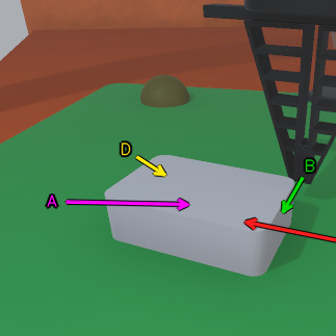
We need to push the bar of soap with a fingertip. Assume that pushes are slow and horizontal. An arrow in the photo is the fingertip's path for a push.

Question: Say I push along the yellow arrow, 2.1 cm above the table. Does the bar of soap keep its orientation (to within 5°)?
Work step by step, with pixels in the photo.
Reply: The push goes from (137, 157) to (164, 174).
In the photo, it goes mostly right.
The center of mass is at (203, 207). Projected to the push's height, it's at (203, 194).
The push's line passes through the center of mass.
Pushing right, through the center of mass, slides it with almost no turn.
Answer: Yes
